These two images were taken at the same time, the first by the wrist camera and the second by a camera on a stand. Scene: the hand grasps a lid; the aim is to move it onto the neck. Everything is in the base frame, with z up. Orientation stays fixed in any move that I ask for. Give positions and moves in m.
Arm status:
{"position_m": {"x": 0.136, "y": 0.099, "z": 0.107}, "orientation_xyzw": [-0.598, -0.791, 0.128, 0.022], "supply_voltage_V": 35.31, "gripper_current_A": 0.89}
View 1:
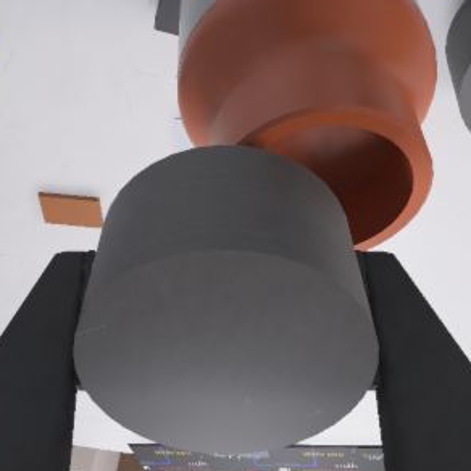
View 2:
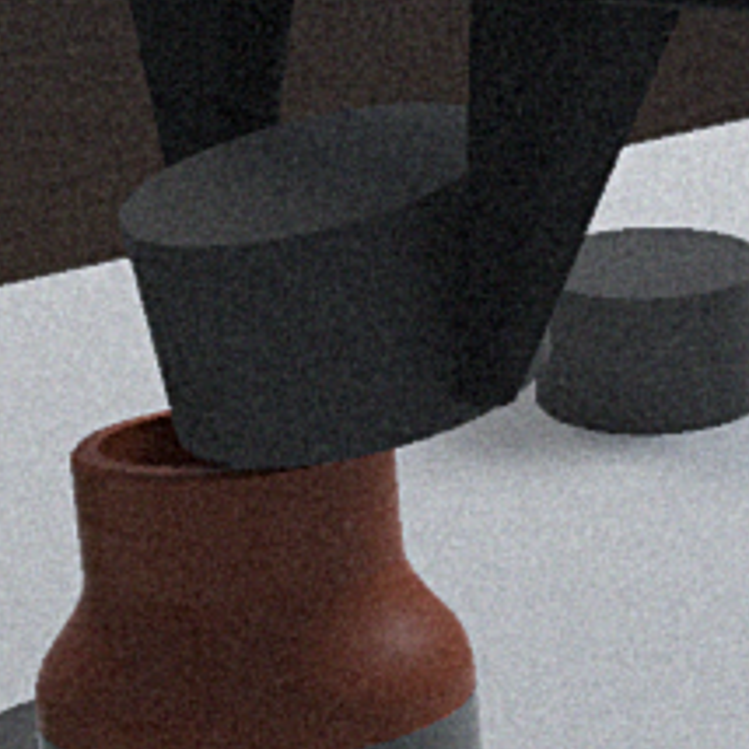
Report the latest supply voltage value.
35.31 V
